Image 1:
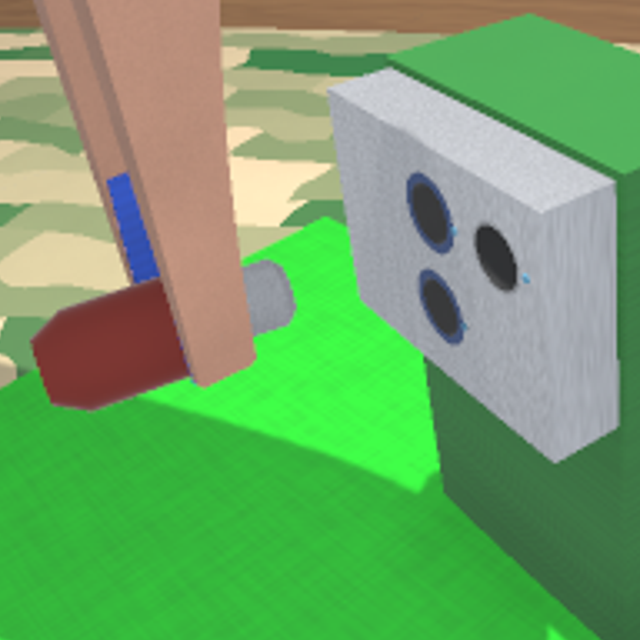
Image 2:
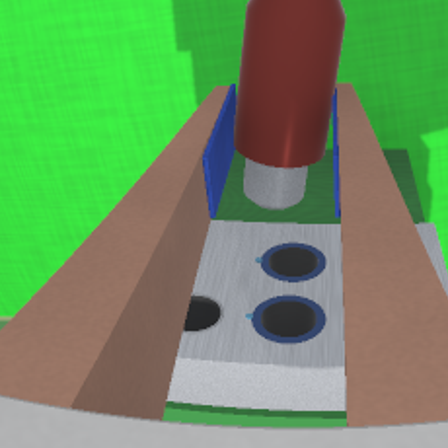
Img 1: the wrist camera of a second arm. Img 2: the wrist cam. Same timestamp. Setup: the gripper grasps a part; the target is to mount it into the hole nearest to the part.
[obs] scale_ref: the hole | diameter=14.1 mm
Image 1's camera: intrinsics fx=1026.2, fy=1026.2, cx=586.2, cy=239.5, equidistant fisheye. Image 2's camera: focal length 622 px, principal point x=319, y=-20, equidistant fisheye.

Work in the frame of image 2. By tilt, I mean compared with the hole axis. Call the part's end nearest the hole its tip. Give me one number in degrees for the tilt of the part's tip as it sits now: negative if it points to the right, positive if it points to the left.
+7°
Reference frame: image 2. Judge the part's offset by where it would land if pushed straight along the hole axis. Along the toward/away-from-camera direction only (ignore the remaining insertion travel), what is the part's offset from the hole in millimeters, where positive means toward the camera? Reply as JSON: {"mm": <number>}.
{"mm": -1.9}
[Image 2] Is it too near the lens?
No
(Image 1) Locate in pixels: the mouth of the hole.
x=429, y=213
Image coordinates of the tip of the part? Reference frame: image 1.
x=287, y=288
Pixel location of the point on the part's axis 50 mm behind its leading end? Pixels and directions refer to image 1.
x=48, y=370
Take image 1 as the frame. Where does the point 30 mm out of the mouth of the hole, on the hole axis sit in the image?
x=305, y=263
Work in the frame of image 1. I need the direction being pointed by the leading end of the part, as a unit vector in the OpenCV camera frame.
[0.84, -0.30, 0.46]
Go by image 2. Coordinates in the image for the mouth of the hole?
x=288, y=318
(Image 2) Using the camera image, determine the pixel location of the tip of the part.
x=272, y=198
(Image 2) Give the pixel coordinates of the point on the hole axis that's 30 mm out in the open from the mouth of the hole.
x=286, y=224
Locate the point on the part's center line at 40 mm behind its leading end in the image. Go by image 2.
x=293, y=31
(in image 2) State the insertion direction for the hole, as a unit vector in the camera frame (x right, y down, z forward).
[-0.01, 0.98, 0.21]
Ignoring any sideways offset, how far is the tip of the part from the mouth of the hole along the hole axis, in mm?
36.1 mm
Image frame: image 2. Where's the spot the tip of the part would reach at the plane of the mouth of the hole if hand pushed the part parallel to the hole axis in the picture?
x=276, y=313
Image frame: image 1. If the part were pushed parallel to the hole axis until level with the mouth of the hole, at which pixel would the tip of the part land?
x=438, y=225
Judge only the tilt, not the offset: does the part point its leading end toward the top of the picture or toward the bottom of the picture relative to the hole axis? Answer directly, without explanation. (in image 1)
Down
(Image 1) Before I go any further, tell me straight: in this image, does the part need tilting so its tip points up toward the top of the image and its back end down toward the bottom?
Yes
